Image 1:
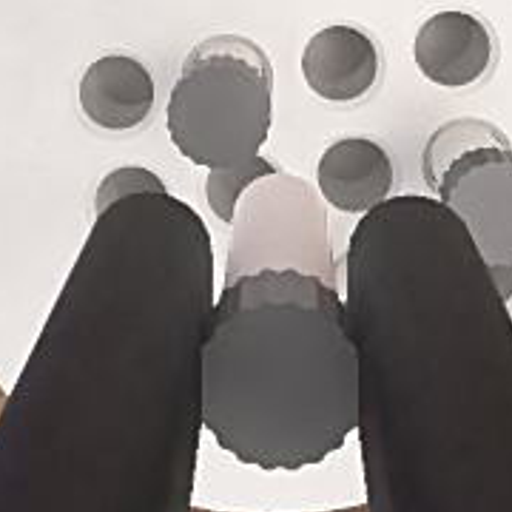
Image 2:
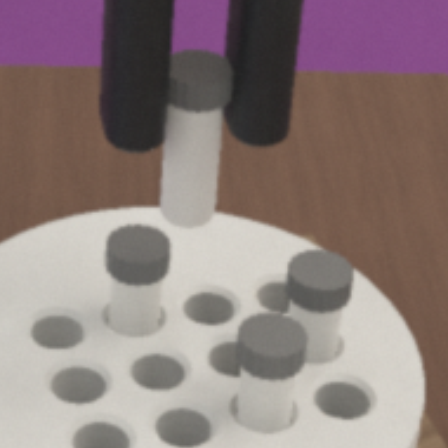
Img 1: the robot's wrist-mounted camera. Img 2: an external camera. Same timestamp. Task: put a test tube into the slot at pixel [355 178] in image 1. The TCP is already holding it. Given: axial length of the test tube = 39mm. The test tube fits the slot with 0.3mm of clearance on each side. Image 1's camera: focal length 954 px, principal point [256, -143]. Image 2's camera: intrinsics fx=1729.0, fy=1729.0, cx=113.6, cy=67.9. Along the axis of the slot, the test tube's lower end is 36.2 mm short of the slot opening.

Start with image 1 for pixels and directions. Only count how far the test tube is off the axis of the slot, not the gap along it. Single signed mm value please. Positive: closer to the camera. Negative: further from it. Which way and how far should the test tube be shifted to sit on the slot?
-8.8
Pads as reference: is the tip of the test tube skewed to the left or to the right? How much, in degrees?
0°
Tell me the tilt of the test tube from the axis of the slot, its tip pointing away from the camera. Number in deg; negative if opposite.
0
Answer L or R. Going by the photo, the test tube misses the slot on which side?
L
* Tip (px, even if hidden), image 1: [280, 217]
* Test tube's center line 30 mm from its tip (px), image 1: [279, 336]
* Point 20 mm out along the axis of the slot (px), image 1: [365, 225]
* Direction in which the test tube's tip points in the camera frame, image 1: [0.03, -0.01, 1.00]
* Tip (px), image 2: [186, 213]
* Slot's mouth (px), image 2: [235, 354]
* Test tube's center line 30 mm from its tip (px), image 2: [195, 101]
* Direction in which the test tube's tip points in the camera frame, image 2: [-0.04, 0.85, 0.52]
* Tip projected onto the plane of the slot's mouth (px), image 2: [177, 337]
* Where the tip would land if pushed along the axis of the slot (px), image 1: [280, 133]
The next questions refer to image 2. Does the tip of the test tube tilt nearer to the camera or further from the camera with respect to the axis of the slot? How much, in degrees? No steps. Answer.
0°
